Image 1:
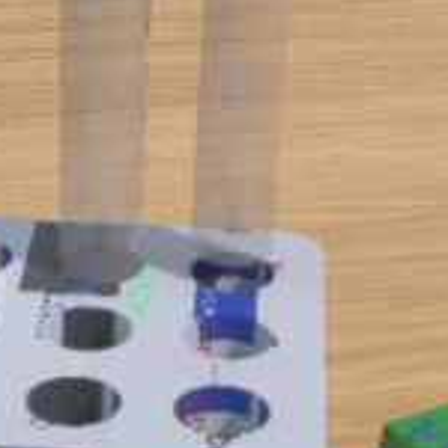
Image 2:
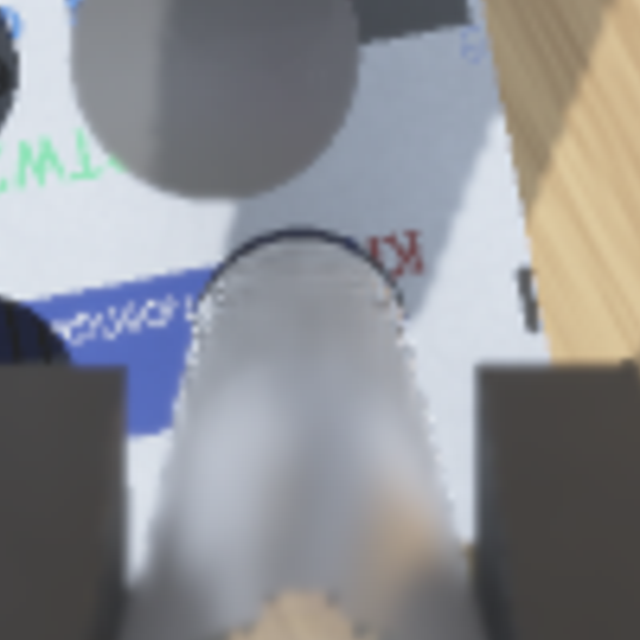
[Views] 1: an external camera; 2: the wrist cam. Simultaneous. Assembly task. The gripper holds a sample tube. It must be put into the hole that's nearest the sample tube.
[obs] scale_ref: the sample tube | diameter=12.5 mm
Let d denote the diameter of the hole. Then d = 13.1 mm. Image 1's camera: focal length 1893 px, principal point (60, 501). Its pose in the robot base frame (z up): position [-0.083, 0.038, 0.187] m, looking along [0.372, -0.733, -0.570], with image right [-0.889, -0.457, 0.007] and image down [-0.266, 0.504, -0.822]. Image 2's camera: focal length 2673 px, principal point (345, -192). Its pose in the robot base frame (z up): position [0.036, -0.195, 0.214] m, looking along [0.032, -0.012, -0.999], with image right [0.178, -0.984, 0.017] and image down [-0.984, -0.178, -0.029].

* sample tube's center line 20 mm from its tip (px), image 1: (240, 124)

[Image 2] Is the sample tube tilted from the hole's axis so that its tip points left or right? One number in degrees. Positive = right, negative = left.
0
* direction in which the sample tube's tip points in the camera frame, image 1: [0.00, 0.82, 0.57]
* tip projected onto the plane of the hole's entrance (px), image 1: (230, 271)
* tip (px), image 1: (232, 249)
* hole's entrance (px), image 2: (300, 337)
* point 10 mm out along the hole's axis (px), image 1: (236, 211)
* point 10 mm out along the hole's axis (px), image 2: (300, 368)
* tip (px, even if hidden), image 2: (300, 345)
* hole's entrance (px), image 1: (232, 271)
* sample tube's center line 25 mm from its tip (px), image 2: (301, 432)
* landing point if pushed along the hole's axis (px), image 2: (300, 334)
